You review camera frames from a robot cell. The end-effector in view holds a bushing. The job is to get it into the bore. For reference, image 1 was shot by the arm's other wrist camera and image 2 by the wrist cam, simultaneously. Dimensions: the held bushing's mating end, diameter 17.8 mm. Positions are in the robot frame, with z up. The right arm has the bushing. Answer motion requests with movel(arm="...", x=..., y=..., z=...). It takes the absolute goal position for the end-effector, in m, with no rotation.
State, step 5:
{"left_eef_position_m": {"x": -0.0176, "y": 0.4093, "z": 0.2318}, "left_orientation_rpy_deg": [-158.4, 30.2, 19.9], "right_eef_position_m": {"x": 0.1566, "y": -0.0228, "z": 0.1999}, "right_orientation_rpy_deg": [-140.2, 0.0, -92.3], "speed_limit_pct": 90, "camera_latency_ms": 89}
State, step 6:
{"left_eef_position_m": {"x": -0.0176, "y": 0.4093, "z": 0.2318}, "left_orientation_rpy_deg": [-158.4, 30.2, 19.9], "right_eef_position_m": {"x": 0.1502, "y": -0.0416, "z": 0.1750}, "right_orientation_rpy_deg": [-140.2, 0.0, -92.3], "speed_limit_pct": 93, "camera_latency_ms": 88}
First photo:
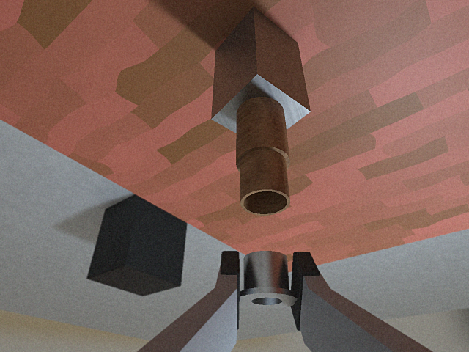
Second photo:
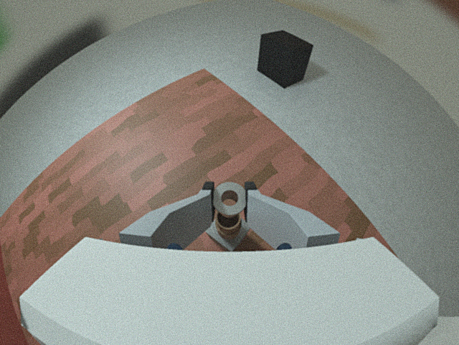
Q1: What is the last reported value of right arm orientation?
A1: [-140.2, 0.0, -92.3]
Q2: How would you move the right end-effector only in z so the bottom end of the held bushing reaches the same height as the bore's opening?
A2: movel(arm="right", x=0.1502, y=-0.0416, z=0.1496)
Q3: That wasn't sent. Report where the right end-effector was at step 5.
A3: {"x": 0.1566, "y": -0.0228, "z": 0.1999}
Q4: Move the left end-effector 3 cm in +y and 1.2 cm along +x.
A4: movel(arm="left", x=-0.0056, y=0.4393, z=0.2318)
